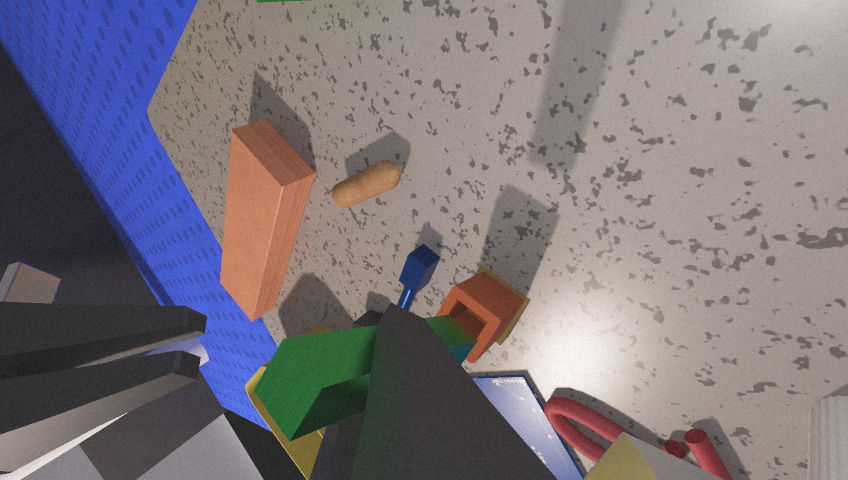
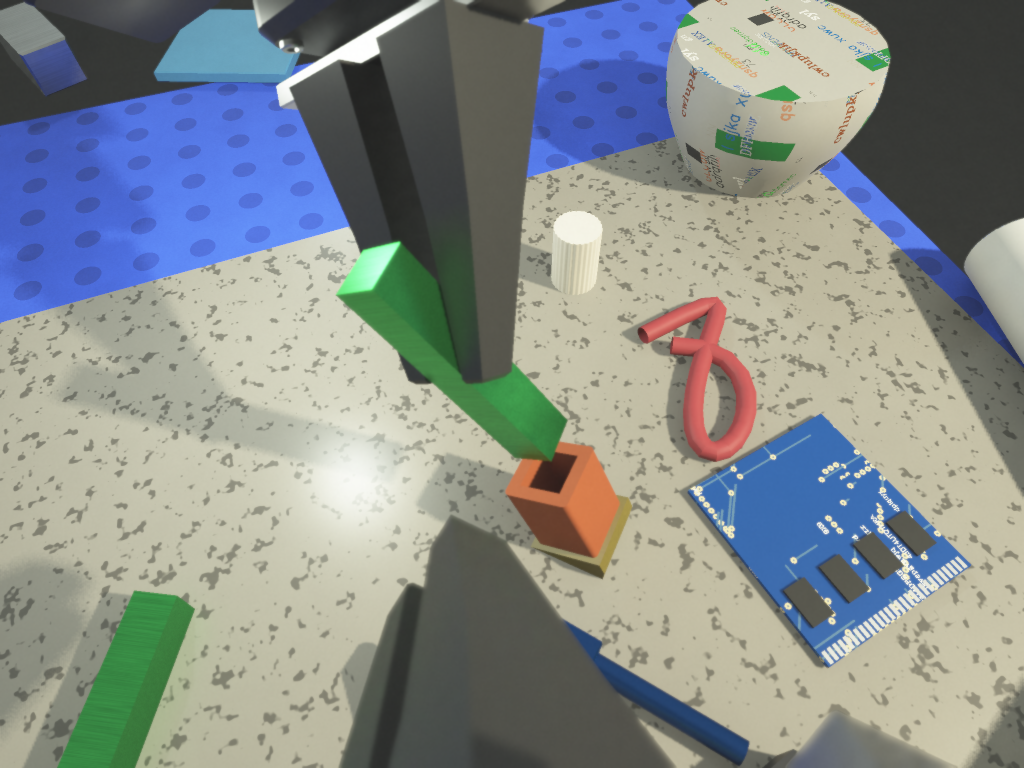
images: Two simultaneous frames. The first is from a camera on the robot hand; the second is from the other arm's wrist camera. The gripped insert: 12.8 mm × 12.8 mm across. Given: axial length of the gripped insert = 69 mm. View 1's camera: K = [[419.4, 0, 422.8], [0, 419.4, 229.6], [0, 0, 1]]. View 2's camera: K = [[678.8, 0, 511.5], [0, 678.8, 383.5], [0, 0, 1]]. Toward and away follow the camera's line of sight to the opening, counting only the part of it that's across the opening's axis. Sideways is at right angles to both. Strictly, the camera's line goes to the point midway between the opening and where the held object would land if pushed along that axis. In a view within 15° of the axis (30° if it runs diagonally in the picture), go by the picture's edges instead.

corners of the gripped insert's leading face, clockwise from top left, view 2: [531, 419], [567, 420], [551, 461], [515, 458]
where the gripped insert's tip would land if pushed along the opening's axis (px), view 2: [555, 464]
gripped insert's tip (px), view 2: [541, 439]
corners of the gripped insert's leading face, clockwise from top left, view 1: [449, 314], [478, 340], [456, 371], [428, 344]
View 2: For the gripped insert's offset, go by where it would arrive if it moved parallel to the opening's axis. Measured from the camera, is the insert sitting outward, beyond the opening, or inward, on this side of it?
Outward
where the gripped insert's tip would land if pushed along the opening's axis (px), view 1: [467, 331]
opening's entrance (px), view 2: [549, 470]
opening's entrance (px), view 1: [463, 324]
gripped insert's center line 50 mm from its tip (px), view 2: [425, 325]
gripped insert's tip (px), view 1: [452, 342]
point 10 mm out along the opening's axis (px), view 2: [536, 449]
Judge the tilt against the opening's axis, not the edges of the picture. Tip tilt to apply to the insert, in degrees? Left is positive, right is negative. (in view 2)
+12°
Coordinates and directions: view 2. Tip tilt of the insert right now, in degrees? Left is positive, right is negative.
-12°
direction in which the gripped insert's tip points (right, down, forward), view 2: [0.55, 0.57, 0.61]
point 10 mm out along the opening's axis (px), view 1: [451, 333]
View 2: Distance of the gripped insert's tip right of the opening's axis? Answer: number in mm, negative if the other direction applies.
+2
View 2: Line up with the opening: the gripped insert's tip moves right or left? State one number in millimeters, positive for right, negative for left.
-2
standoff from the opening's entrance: 12 mm
